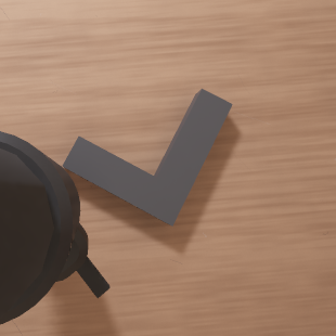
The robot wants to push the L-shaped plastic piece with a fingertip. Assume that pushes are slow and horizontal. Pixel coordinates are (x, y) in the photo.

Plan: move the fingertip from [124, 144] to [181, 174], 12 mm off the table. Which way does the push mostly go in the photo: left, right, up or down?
right

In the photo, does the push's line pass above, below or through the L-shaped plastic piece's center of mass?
Through it

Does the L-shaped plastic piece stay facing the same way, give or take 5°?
Yes
